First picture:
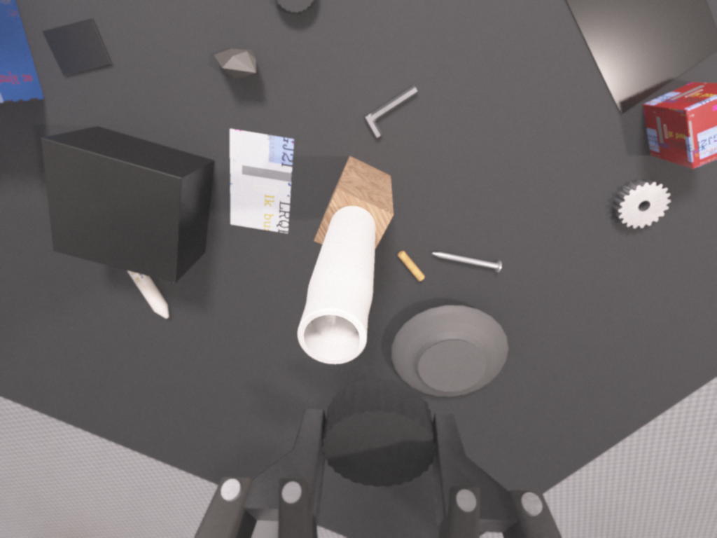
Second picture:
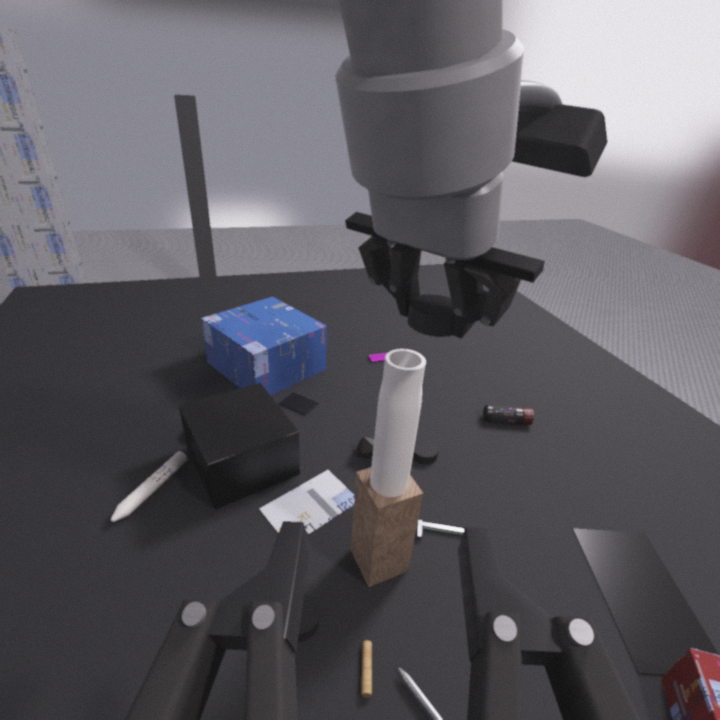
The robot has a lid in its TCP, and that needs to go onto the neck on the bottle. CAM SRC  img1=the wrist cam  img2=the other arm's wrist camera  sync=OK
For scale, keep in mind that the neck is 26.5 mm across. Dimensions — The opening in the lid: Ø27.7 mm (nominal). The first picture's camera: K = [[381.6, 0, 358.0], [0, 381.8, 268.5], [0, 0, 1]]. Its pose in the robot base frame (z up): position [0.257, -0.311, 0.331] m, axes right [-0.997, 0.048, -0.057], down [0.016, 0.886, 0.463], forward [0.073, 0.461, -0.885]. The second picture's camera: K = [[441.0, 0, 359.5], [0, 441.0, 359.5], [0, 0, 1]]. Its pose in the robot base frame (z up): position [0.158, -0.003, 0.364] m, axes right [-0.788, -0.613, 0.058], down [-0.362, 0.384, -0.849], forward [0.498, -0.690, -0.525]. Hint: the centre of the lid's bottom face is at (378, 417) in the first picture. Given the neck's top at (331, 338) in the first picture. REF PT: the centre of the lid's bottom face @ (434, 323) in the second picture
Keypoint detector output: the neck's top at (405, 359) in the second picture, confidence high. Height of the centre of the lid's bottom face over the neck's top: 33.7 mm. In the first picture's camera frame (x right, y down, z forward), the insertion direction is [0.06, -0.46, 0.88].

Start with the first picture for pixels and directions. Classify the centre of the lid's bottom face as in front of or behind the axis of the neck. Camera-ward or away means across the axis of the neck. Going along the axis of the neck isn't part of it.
behind

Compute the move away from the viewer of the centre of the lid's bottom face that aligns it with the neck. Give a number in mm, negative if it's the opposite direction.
-2

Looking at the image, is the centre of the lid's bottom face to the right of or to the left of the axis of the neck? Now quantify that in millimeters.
right, 19 mm

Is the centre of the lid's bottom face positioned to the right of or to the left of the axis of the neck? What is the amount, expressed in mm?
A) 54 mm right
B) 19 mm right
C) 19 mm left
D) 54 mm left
B

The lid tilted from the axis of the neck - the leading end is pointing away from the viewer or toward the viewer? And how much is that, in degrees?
away, 0.2°
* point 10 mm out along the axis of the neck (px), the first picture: (328, 355)
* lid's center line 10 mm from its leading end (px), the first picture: (378, 445)
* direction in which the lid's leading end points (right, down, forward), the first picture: [0.05, -0.46, 0.89]
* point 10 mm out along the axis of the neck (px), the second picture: (407, 345)
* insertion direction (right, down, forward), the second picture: [-0.06, 0.85, 0.52]
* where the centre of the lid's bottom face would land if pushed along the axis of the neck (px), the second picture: (426, 372)
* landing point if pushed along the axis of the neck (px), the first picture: (379, 346)
